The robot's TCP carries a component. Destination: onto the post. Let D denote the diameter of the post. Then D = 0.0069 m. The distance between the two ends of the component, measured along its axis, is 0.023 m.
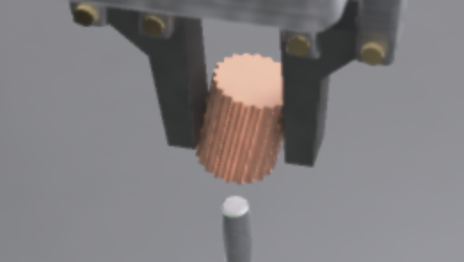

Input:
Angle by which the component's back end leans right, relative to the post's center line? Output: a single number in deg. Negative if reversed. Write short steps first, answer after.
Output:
Leading end at [236, 155]
20 mm back along its center line: [253, 90]
If it were straight, that would be at [231, 89]
The difference has a component of 21.8 px right
At about 4.52 px/mm, that's 21.8 / 4.52 = 4.8 mm
Its back end leans asin(4.8 / 20) = 14° that way, so its leading end points left
Answer: 14

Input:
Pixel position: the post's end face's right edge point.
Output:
[245, 203]

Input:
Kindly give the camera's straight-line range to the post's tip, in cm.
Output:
25.1 cm

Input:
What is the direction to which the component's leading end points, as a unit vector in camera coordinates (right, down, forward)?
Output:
[-0.27, 0.81, 0.52]

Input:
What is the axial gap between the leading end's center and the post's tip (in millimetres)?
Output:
16.4

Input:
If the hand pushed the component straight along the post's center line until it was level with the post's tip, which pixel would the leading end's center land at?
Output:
[239, 204]
